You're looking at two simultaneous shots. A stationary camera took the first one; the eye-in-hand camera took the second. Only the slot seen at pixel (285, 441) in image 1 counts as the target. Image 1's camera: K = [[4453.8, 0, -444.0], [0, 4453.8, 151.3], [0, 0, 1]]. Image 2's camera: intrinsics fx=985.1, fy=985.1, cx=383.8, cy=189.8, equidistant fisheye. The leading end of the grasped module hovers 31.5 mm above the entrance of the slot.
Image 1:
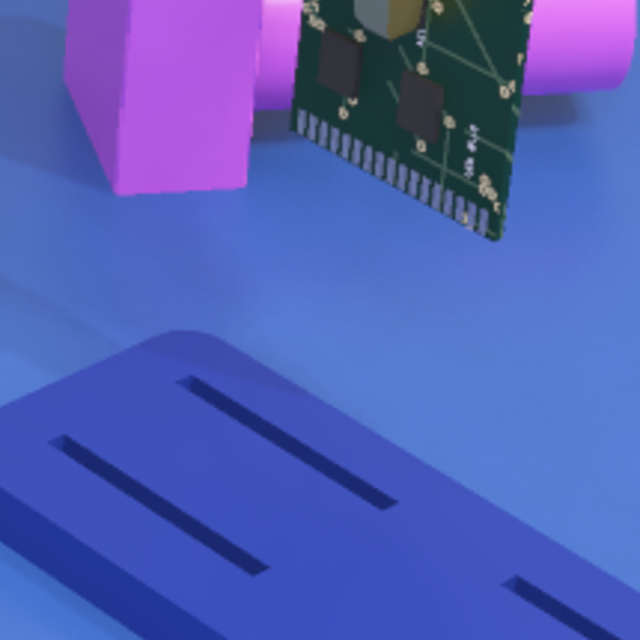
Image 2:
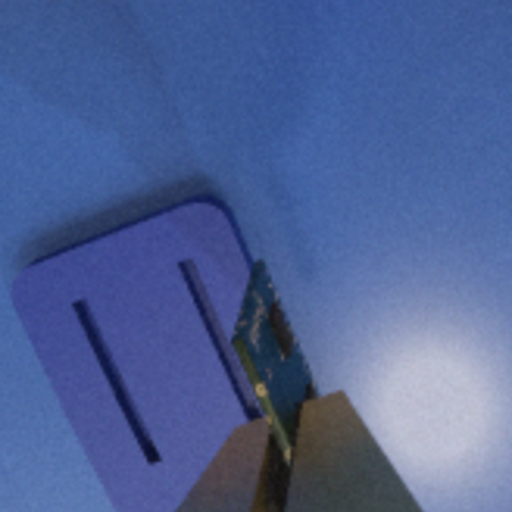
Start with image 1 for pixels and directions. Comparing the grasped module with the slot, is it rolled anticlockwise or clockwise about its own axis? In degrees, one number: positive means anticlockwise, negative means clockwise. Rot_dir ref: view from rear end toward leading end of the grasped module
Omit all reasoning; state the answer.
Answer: 0.0
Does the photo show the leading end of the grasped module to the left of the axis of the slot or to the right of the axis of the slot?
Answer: Right
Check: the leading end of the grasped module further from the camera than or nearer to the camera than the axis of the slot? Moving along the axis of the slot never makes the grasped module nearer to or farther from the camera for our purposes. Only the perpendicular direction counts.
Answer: Further
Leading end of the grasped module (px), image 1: x=393, y=183
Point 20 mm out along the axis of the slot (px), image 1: x=298, y=312
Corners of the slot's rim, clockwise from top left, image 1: x=174, y=382, x=191, y=374, x=399, y=502, x=382, y=511
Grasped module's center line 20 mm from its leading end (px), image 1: x=409, y=49
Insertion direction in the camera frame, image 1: [0.00, 0.86, 0.51]
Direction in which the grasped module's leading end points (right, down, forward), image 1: [0.00, 0.86, 0.51]
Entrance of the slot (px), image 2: x=222, y=346
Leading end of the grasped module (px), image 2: x=300, y=359
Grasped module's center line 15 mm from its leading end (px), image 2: x=298, y=394
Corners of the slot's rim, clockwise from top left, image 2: x=177, y=263, x=192, y=257, x=266, y=425, x=252, y=430
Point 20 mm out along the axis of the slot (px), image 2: x=210, y=383
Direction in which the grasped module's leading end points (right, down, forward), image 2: [-0.05, -0.18, 0.98]
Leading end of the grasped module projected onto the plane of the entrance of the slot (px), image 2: x=305, y=303
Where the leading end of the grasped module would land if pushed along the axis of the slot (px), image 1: x=370, y=385
